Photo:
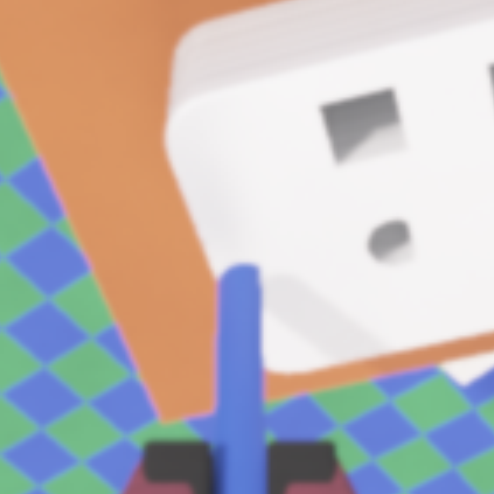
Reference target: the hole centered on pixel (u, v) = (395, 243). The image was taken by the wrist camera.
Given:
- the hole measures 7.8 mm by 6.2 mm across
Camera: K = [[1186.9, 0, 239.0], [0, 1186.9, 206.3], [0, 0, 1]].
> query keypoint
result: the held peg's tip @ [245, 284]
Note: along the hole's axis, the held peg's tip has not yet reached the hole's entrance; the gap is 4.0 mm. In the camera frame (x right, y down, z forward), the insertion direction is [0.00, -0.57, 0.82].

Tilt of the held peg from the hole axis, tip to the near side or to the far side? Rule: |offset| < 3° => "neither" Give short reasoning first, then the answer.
If it were straight, the held peg would be seen about 38° from end-on
It's seen about 38° from end-on
Its rear end leans 38 - 38 = 0°
=> neither

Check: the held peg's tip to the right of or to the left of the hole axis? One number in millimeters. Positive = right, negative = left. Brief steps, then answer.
Tip at [245, 284], hole at [395, 243]
Gap along the axis ≈ 4.0 mm
Pushed straight in, it lands at [245, 266]
Its miss has a component of 151.9 px left
Scale that way ≈ 7.36 px/mm
Offset = 151.9 / 7.36 = 20.6 mm
=> -20.6

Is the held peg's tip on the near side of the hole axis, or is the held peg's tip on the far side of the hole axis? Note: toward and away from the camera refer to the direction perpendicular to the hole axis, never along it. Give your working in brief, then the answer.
Tip at [245, 284], hole at [395, 243]
Gap along the axis ≈ 4.0 mm
Pushed straight in, it lands at [245, 266]
Its miss has a component of 9.1 px to the far side
Scale that way ≈ 5.87 px/mm
Offset = 9.1 / 5.87 = 1.6 mm
=> Far side

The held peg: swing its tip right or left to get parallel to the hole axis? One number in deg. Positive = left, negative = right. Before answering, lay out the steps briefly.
Tip at [245, 284]
30 mm back along its center line: [246, 449]
If it were straight, that would be at [246, 449]
The difference has a component of 0.0 px left
At about 8.79 px/mm, that's 0.0 / 8.79 = 0.0 mm
Its rear end leans asin(0.0 / 30) = 0° that way
=> 0

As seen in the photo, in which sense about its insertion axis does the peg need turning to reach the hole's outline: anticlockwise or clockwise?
anticlockwise

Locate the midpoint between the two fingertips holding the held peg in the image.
[239, 472]

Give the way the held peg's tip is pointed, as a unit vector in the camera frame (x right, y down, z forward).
[0.00, -0.57, 0.82]
